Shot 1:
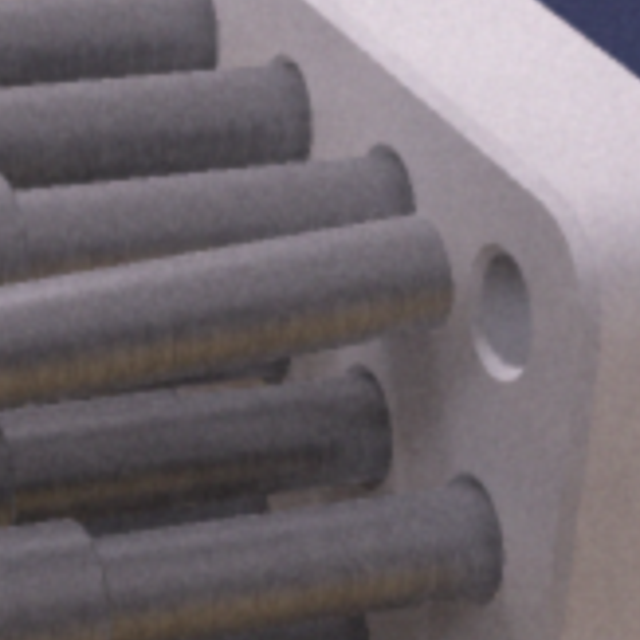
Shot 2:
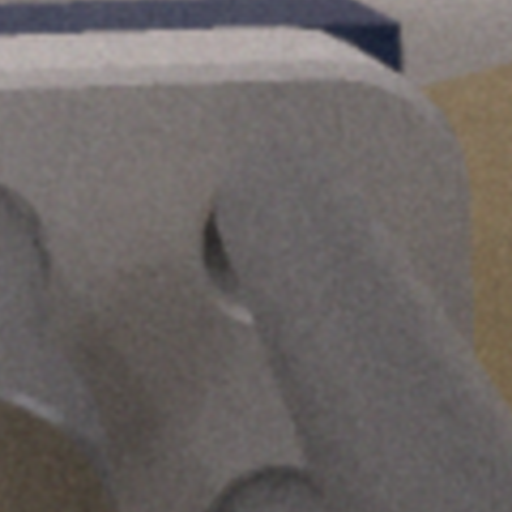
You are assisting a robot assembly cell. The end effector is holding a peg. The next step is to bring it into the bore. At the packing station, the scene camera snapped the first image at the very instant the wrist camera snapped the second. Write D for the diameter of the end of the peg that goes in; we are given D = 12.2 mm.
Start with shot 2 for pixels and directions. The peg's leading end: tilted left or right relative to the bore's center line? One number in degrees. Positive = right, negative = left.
1
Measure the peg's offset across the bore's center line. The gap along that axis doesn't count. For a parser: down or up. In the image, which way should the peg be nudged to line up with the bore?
down
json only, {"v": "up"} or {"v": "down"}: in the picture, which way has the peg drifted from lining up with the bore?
{"v": "up"}
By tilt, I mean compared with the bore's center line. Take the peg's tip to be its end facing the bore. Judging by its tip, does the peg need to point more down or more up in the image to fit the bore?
down
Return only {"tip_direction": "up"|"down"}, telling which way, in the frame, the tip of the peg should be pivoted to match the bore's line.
{"tip_direction": "down"}
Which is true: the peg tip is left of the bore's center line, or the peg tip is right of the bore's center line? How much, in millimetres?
0.4 mm left
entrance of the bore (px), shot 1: (499, 312)
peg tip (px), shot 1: (428, 271)
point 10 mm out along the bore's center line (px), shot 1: (414, 322)
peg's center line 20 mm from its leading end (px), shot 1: (249, 303)
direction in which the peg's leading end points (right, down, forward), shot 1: [0.90, -0.16, 0.40]
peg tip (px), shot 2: (286, 209)
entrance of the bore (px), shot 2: (271, 248)
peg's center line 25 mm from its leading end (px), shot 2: (344, 320)
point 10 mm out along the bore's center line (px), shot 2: (292, 278)
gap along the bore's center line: 9.0 mm
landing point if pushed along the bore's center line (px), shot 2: (268, 186)
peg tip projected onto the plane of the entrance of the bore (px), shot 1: (504, 262)
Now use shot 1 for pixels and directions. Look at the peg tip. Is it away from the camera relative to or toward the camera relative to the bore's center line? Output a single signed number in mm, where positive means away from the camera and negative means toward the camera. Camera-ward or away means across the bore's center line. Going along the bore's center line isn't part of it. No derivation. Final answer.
-2.5
